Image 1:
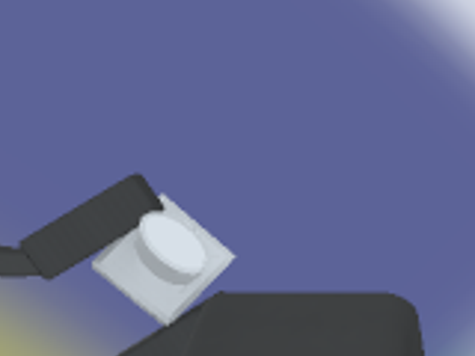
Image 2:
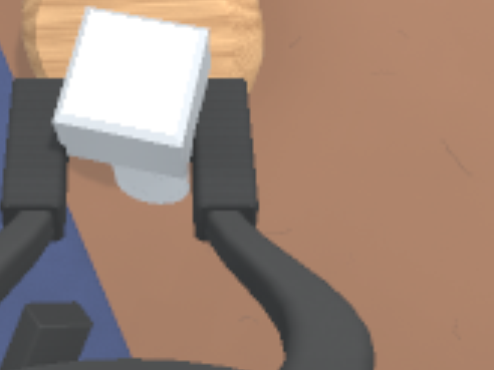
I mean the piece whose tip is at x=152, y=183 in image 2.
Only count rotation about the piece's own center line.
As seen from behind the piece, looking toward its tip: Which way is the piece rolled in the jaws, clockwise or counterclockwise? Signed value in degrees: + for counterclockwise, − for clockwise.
-14
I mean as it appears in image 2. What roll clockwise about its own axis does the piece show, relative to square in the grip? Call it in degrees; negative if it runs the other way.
14
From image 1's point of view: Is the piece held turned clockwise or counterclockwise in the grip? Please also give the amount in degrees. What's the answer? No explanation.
counterclockwise, 14°
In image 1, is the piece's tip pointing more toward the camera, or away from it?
toward
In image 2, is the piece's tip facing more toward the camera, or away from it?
away
